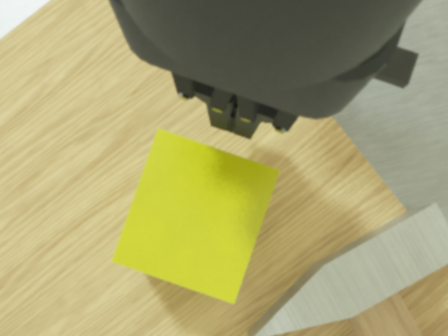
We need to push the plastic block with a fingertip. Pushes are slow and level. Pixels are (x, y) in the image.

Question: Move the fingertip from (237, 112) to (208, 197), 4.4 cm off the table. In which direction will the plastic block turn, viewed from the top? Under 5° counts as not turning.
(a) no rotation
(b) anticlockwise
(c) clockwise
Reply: a

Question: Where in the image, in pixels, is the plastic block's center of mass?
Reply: (198, 219)

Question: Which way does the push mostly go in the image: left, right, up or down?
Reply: down
